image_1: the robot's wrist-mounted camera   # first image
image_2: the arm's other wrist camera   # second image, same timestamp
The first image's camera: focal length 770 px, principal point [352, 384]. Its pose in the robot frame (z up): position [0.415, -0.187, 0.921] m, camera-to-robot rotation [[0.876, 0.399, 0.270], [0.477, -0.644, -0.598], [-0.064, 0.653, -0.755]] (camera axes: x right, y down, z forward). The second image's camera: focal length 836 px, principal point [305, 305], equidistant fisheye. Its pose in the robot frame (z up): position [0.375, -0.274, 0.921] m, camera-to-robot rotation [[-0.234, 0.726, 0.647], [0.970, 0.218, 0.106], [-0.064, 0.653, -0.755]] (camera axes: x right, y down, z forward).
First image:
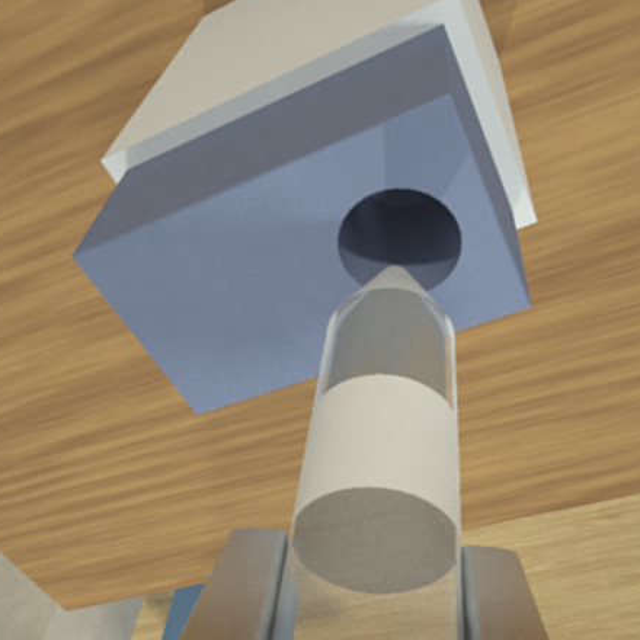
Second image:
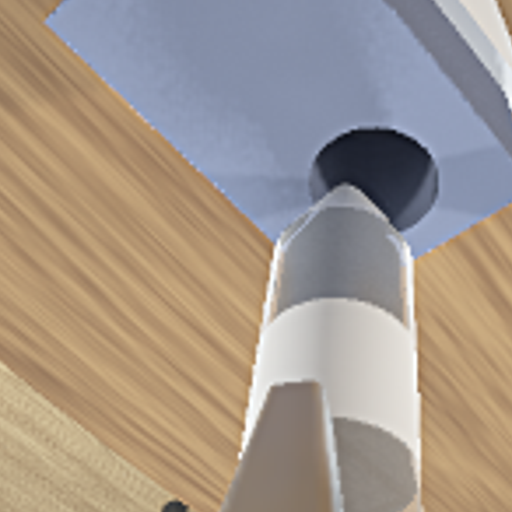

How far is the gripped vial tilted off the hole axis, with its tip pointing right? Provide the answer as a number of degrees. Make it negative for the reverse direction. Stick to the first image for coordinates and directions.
+1
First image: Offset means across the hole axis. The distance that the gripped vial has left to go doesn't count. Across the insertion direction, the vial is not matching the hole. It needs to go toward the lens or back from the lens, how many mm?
Toward the lens, 4.9 mm.
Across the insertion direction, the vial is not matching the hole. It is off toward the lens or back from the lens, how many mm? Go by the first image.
Back from the lens, 4.9 mm.
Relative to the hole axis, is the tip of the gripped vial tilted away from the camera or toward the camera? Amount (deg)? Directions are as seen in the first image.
0°
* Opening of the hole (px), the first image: [399, 245]
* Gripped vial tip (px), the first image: [395, 278]
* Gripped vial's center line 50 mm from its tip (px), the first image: [379, 479]
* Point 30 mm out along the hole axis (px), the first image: [395, 345]
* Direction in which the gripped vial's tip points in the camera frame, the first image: [0.08, -0.65, 0.75]
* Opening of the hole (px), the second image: [374, 184]
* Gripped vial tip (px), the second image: [346, 197]
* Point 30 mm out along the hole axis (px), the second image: [374, 293]
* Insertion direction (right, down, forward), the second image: [0.06, -0.65, 0.76]
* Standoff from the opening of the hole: 0.0036 m
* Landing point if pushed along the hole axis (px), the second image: [346, 186]
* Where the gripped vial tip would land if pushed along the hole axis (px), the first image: [395, 267]
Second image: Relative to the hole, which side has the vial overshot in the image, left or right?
Left
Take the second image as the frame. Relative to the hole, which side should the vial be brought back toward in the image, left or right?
Right
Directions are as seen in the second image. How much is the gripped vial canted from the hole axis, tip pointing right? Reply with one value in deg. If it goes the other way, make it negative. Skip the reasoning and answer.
0
